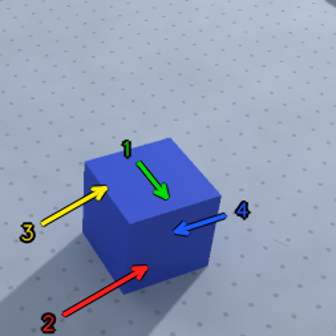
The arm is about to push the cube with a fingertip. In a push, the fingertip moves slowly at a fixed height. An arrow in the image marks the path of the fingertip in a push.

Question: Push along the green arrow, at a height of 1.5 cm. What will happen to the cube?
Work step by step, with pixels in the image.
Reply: The push goes from (139, 163) to (166, 196).
In the image, it goes mostly down.
The center of mass is at (147, 214). Projected to the push's height, it's at (145, 229).
The push's line passes right of the center of mass.
Pushing down, right of the center of mass, turns it clockwise.
Answer: It slides, and turns clockwise by about 20° (seen from above).
